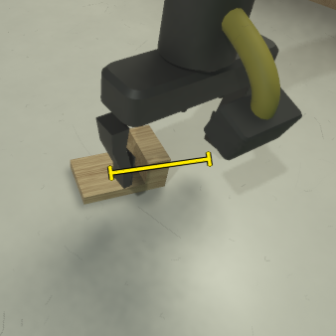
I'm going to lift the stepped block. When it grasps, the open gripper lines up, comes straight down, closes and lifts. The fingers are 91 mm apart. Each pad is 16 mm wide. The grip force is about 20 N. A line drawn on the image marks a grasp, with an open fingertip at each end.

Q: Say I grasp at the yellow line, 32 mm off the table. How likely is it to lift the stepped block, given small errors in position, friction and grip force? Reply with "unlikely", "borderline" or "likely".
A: likely
